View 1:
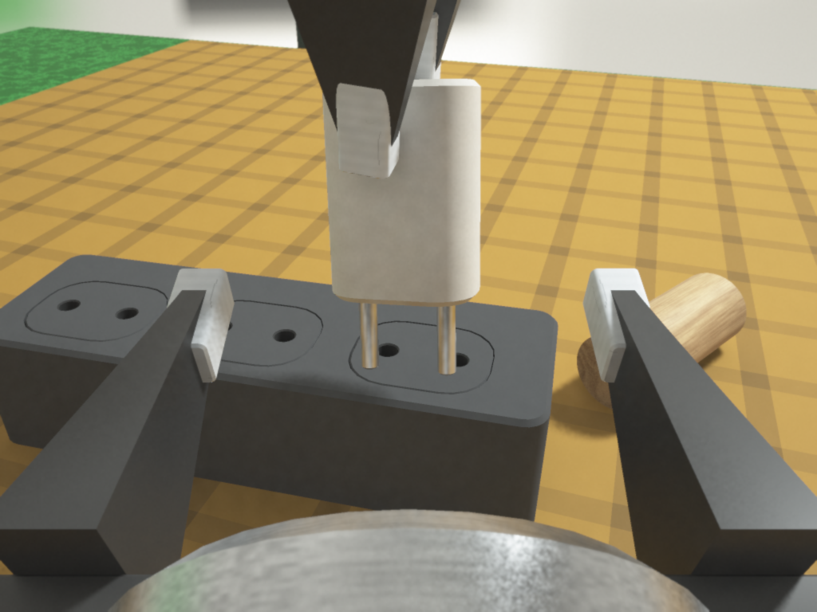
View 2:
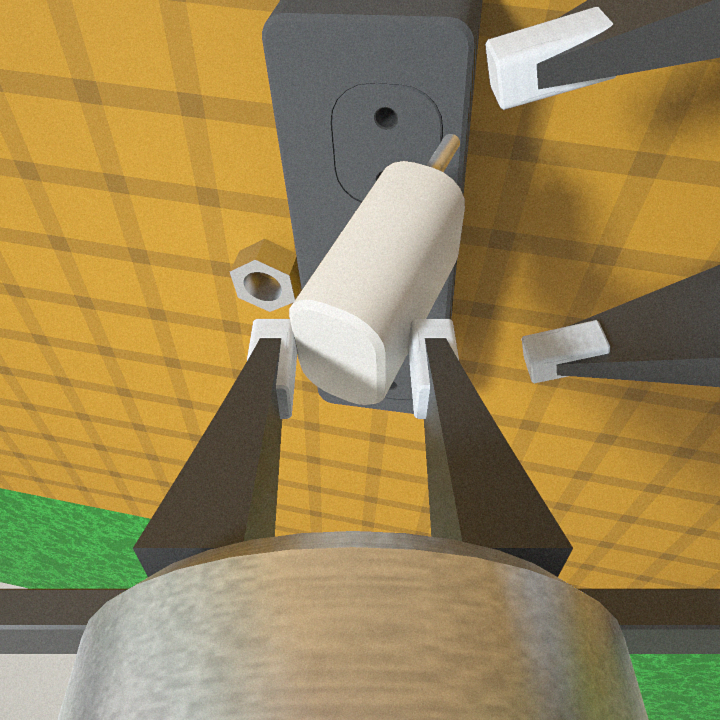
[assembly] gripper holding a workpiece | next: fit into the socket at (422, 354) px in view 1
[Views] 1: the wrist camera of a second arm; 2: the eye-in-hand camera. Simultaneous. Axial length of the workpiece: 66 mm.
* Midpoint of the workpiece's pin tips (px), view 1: (407, 369)
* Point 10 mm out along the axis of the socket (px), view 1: (422, 323)
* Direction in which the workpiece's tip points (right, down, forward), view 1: [0.02, 0.96, 0.26]
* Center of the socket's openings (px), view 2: (386, 150)
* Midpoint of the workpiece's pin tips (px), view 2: (449, 170)
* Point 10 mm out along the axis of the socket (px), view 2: (380, 171)
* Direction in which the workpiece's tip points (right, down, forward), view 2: [0.44, -0.75, 0.49]
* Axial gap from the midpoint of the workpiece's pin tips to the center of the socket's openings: 8.1 mm
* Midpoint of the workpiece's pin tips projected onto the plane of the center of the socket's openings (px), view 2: (452, 153)
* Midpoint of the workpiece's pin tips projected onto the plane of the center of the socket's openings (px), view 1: (407, 396)
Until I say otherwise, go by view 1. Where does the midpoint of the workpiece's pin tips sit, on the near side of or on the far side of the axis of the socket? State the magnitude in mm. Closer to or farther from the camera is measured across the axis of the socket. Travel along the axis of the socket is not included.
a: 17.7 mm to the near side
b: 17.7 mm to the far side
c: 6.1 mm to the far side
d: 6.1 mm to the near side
a
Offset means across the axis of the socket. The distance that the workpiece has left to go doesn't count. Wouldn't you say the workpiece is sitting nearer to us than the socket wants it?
Yes
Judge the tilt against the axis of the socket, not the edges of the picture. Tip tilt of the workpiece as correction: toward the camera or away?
As correction, the tip should be tilted 16° away from the camera.
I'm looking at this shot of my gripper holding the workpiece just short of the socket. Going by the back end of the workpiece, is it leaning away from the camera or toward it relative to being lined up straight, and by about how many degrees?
Away from the camera, 16°
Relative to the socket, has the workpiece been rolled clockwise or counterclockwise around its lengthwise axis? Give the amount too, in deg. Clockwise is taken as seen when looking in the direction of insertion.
Clockwise, 3°
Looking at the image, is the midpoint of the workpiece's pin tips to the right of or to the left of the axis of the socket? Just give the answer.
Left
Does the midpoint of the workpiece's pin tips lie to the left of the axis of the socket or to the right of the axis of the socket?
Left
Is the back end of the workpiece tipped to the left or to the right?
left
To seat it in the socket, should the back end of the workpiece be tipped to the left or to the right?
right
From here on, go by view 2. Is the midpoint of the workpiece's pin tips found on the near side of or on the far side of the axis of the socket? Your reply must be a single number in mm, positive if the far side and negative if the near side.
-3.3
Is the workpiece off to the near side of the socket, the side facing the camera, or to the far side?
near
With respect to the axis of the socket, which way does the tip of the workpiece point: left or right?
Right
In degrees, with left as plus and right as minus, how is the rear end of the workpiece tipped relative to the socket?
+14°
